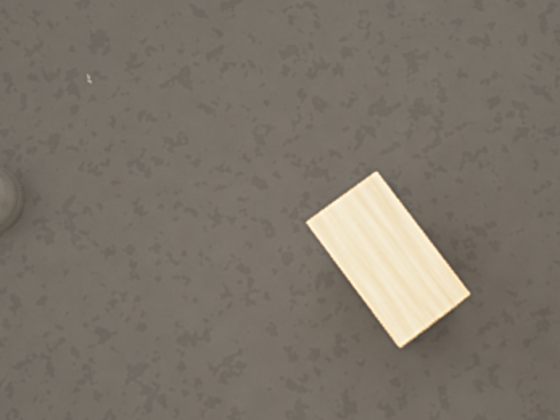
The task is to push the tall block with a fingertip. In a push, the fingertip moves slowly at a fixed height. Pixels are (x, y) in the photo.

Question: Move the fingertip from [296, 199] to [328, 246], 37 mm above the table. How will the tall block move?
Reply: It slides, and turns counterclockwise by about 15° (seen from above).
